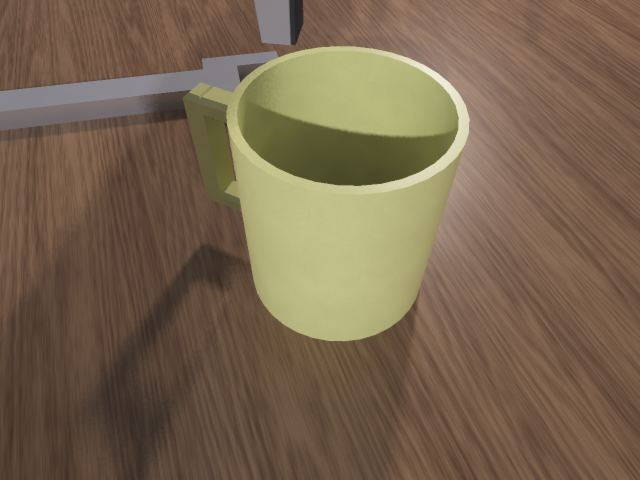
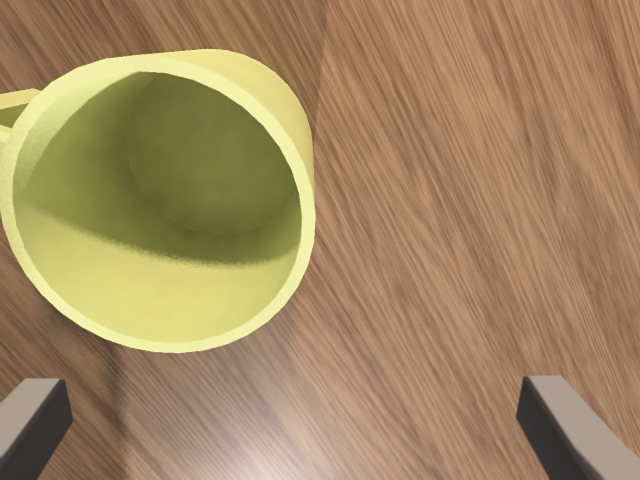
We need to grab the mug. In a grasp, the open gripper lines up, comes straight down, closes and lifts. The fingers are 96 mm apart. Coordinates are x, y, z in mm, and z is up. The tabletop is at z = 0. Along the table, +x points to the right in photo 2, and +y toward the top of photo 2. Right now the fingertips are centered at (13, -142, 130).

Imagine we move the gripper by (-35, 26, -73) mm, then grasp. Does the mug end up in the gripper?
Yes.

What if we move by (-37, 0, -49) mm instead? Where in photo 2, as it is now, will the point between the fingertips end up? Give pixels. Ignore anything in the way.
(178, 292)

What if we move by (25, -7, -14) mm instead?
(400, 383)
